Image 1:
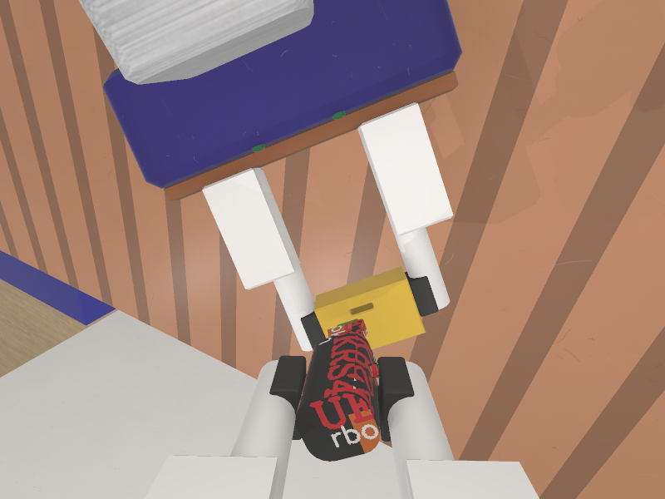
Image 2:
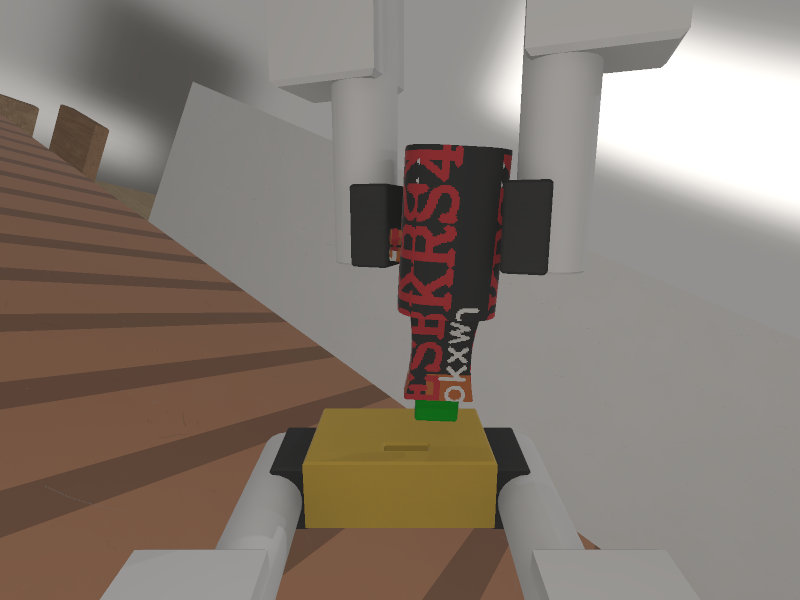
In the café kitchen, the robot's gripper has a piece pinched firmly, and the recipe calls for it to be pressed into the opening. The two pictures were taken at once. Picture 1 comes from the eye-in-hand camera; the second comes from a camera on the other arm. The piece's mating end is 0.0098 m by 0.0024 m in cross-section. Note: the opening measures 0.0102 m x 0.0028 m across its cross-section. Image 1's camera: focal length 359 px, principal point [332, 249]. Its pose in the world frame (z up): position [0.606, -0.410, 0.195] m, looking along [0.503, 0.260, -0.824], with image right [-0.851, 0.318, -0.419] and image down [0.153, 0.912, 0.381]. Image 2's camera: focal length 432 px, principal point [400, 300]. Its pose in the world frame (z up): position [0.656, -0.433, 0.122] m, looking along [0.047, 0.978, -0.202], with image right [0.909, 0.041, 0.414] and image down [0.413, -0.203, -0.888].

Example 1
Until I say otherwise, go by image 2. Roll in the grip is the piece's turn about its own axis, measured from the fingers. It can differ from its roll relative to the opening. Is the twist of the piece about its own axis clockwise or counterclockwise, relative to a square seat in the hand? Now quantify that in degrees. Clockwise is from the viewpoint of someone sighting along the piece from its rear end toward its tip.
counterclockwise, 21°
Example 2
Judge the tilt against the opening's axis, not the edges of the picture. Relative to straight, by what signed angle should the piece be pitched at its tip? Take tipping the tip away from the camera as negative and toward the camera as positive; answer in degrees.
+3°
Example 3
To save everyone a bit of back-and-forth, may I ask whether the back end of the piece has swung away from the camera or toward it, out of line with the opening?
Toward
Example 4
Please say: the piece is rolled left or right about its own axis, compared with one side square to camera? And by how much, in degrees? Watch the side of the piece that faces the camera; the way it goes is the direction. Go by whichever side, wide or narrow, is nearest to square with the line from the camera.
right, 8°
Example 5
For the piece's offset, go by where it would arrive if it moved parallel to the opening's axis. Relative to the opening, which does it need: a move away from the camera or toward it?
toward
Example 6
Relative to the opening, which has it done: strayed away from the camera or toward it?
away
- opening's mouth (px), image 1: [361, 309]
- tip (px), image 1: [348, 324]
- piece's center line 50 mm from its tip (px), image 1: [339, 405]
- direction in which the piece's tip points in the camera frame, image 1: [0.09, -0.26, 0.96]
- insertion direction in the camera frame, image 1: [0.03, -0.29, 0.96]
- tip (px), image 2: [435, 418]
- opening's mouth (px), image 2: [406, 446]
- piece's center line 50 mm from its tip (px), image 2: [453, 195]
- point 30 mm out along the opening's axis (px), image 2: [406, 319]
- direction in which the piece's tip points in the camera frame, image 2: [-0.05, 0.97, 0.24]
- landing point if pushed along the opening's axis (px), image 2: [435, 443]
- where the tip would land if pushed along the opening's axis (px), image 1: [348, 317]
